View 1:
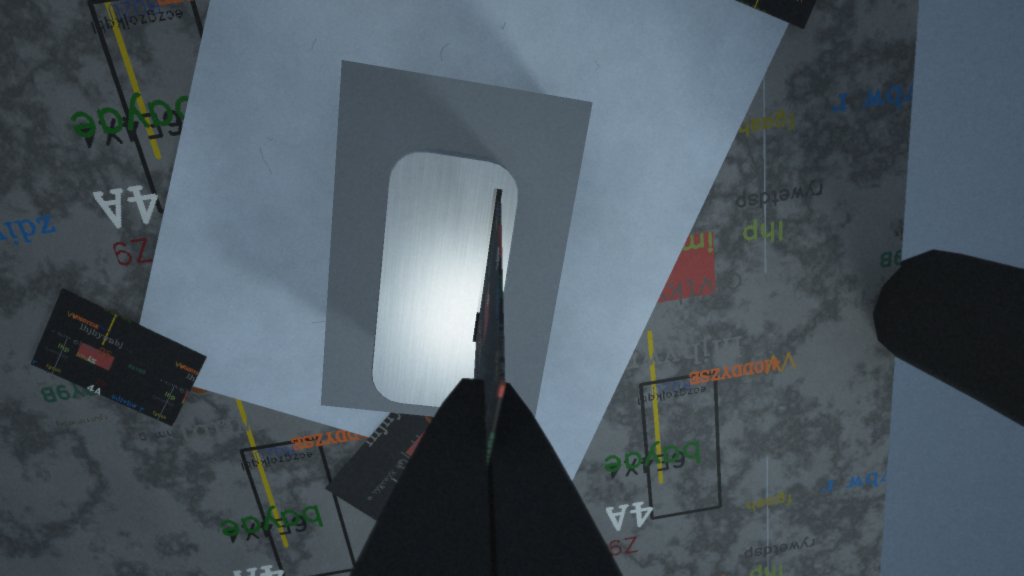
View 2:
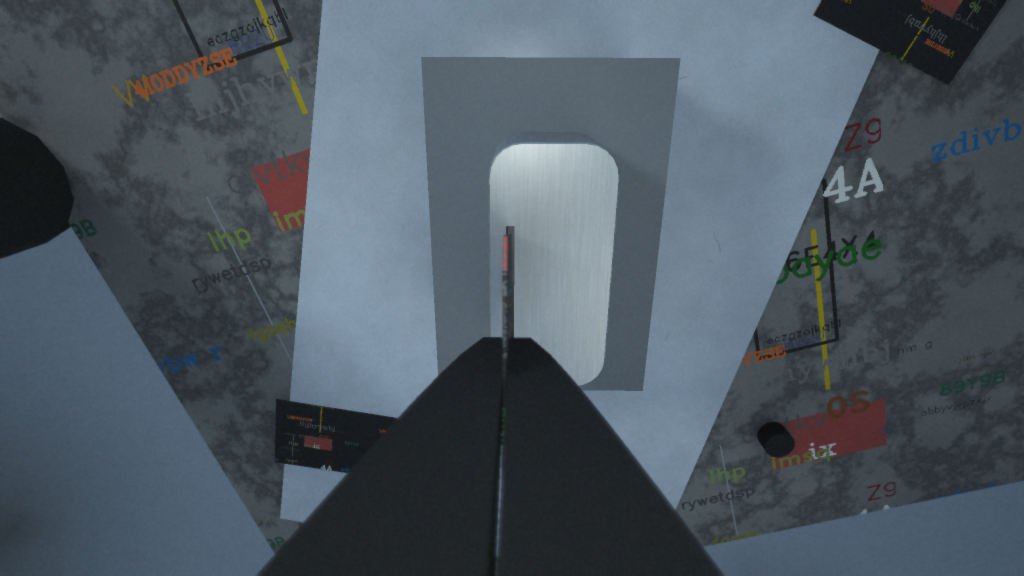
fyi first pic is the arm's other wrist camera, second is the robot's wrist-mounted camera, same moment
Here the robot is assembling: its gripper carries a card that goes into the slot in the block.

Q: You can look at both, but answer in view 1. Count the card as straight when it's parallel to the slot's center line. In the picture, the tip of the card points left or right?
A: right
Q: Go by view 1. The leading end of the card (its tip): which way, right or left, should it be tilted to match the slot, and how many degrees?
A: Left, 2°
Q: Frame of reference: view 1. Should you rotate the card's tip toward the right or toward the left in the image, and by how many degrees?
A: Toward the left, 2°
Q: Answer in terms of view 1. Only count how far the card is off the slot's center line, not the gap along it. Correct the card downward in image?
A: Yes
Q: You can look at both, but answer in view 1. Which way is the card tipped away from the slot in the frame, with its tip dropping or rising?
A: rising
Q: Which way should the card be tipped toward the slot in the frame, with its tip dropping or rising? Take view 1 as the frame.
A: dropping
